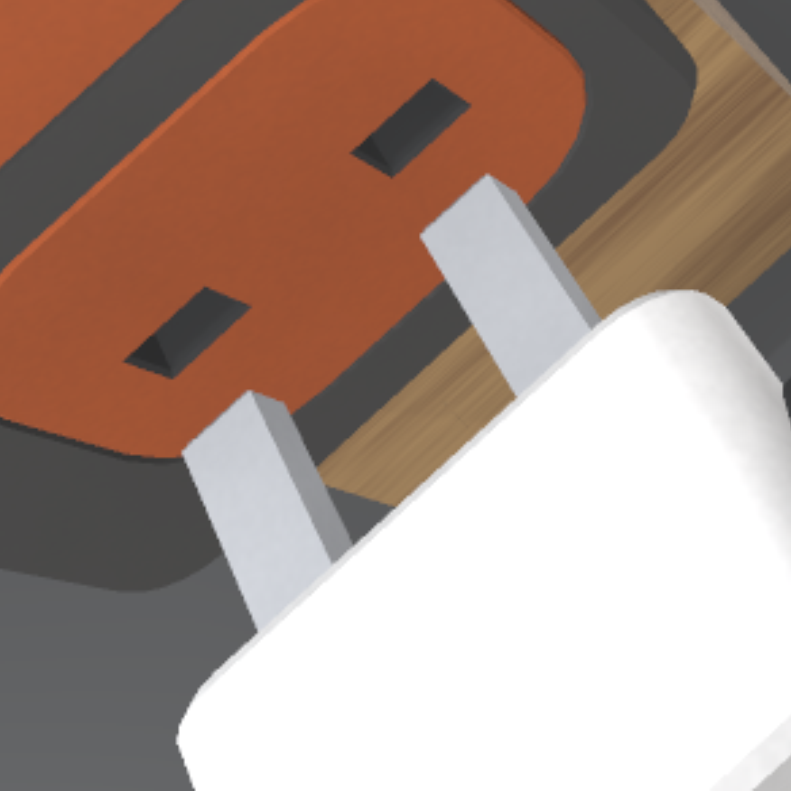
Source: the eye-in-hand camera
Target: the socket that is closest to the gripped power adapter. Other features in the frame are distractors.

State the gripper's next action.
It's lined up and straight, so push it straight in.
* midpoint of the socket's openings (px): (300, 231)
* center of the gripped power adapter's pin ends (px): (348, 315)
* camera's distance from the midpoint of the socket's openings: 12.8 cm
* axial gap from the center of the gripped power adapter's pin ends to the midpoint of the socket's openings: 8.2 mm
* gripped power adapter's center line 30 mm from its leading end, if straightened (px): (562, 703)
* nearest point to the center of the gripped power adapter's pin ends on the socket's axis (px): (347, 316)
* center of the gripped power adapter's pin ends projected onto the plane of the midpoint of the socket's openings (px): (301, 229)
